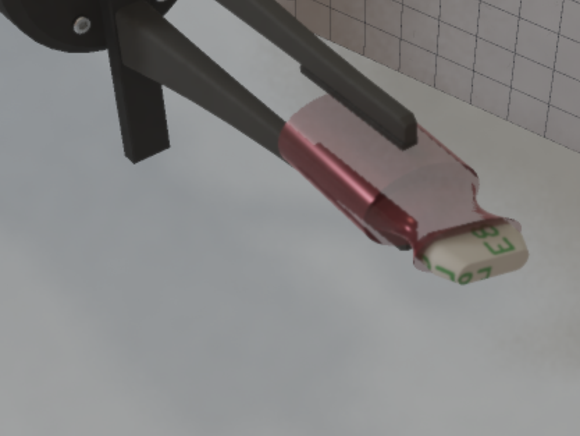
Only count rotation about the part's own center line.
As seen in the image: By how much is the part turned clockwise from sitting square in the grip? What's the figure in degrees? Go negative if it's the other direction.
16
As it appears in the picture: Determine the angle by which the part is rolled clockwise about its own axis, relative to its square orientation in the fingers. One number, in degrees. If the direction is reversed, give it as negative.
16
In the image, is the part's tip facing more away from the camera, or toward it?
toward
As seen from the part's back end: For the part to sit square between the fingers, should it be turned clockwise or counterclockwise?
clockwise
